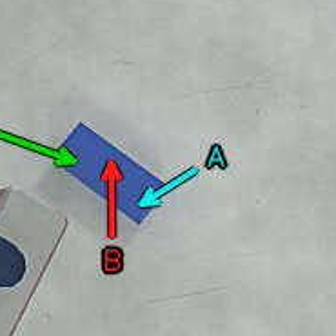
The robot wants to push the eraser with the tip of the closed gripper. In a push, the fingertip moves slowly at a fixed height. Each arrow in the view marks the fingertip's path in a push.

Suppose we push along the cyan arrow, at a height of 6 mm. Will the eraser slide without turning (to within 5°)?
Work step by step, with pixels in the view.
The push goes from (194, 170) to (142, 204).
In the view, it goes mostly left.
The center of mass is at (109, 173).
The push's line passes below the center of mass.
Pushing left, below the center of mass, turns it clockwise.
Answer: No.
